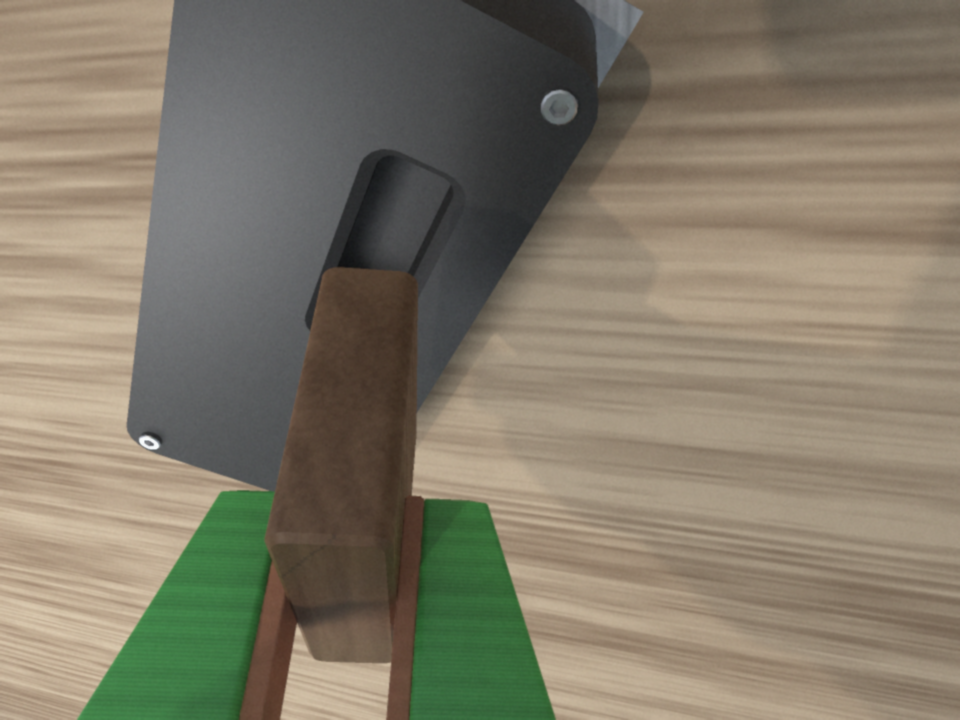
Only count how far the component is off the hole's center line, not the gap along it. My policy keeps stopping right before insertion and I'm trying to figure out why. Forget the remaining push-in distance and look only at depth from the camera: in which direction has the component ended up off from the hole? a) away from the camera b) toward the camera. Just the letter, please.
b

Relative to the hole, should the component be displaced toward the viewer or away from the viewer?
Away from the viewer

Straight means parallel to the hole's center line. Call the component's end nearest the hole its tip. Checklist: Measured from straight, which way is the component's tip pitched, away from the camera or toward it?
The tip is pitched 4° toward the camera.

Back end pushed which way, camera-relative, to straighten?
Toward the camera.

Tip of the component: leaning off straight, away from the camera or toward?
Toward

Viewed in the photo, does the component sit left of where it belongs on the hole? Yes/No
No

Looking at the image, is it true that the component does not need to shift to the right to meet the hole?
Yes

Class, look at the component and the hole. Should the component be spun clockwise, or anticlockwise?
clockwise

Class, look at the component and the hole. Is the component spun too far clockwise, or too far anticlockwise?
anticlockwise

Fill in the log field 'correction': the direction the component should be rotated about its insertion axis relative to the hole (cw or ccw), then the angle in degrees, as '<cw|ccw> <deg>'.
cw 20

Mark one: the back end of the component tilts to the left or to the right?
right

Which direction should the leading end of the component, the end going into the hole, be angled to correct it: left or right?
right

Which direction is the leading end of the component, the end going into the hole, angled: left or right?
left
